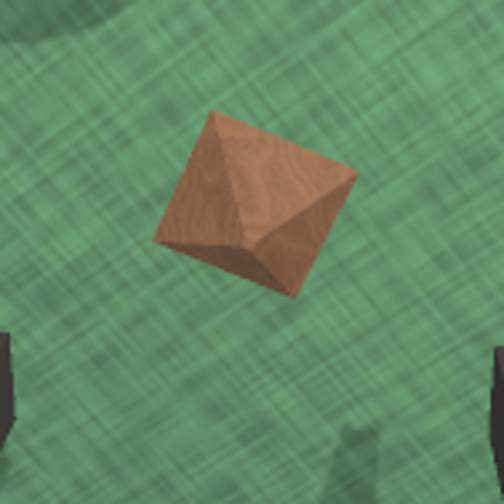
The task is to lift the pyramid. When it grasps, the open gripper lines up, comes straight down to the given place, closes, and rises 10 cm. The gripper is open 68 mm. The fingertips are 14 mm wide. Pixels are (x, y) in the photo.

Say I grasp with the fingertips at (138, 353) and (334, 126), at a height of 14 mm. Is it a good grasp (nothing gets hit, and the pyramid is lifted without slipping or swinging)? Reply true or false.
false
